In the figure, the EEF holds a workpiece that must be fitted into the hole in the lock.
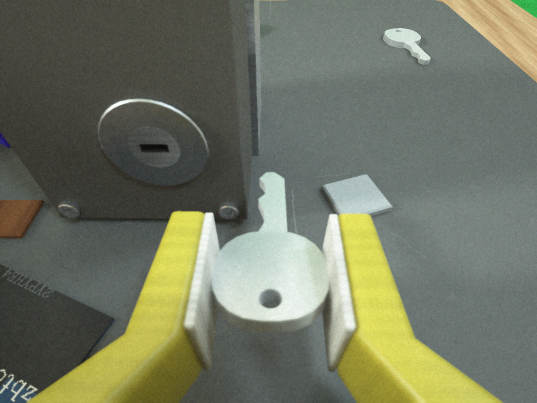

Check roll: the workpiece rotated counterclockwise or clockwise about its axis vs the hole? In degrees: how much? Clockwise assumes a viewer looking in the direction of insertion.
0°

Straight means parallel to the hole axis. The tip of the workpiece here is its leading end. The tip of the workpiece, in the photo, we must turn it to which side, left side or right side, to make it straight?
left

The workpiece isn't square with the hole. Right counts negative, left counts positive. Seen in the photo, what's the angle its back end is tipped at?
2°

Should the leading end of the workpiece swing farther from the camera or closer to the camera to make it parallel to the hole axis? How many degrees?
closer, 10°

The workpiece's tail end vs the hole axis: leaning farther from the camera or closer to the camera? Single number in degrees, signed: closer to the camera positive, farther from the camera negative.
+10

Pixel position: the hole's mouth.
(154, 148)

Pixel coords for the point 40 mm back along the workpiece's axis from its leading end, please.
(270, 301)

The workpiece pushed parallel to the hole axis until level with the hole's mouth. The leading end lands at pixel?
(270, 170)
